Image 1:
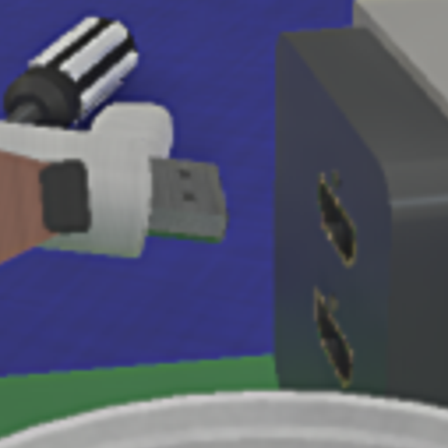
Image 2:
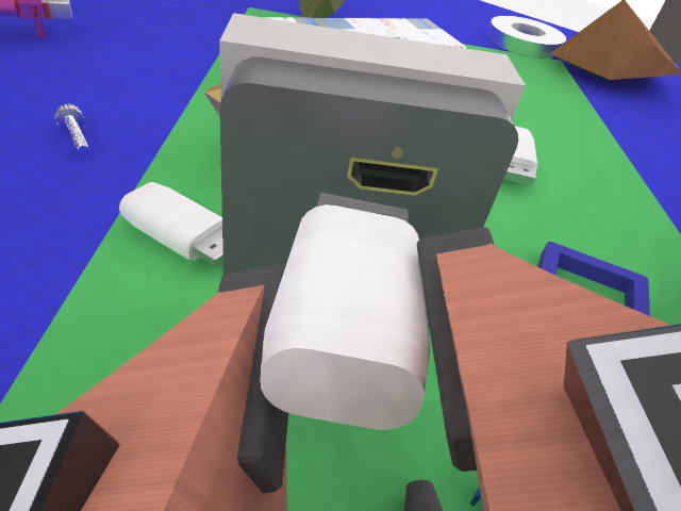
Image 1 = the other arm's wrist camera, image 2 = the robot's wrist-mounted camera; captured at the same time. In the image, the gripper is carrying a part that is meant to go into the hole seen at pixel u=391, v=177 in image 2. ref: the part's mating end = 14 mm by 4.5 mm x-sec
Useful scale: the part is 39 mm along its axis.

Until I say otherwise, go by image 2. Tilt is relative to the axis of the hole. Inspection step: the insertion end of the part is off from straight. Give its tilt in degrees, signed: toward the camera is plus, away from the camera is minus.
-12°
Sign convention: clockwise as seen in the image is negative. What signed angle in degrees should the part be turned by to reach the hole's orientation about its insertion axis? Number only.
2
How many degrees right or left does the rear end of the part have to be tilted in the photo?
3° right.
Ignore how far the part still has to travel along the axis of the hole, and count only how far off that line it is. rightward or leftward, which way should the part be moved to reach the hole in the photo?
rightward
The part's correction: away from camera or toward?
Away from the camera.
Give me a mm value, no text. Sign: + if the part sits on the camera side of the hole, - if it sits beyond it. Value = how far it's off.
2.0
